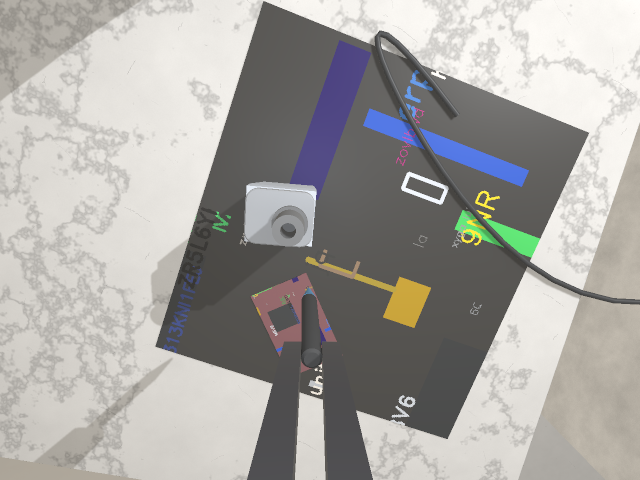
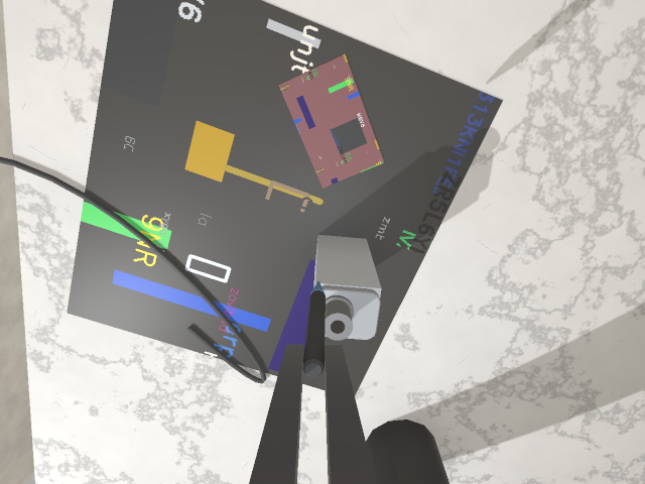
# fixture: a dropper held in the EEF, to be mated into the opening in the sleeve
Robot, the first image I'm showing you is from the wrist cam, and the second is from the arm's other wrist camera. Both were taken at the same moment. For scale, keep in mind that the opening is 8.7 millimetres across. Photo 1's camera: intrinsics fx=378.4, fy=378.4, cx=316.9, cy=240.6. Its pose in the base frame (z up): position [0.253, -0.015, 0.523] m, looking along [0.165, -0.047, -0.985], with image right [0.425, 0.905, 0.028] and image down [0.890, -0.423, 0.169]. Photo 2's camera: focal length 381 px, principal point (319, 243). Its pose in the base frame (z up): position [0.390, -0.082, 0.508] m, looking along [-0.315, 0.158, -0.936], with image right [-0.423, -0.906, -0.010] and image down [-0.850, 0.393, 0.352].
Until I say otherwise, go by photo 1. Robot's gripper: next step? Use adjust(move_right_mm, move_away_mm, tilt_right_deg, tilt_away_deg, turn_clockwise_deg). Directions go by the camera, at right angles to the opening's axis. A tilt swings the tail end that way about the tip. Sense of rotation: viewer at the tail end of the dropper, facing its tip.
adjust(-14.2, -29.6, -1, 2, 0)
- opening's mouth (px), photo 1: (288, 230)
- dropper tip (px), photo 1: (308, 288)
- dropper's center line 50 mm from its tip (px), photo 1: (310, 328)
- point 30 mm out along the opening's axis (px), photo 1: (284, 244)
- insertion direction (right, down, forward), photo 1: [-0.02, -0.24, 0.97]
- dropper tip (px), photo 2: (318, 282)
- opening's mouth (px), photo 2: (337, 327)
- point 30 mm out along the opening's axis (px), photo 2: (340, 356)
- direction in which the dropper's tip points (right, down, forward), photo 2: [0.02, -0.31, 0.95]
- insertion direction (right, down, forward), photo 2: [0.00, -0.28, 0.96]
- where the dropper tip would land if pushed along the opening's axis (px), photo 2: (318, 277)
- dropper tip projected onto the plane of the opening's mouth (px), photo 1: (308, 284)
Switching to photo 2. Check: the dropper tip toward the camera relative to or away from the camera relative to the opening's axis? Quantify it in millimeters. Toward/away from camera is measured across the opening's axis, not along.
toward, 31 mm
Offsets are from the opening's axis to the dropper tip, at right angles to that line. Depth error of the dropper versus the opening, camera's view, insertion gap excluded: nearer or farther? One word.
nearer
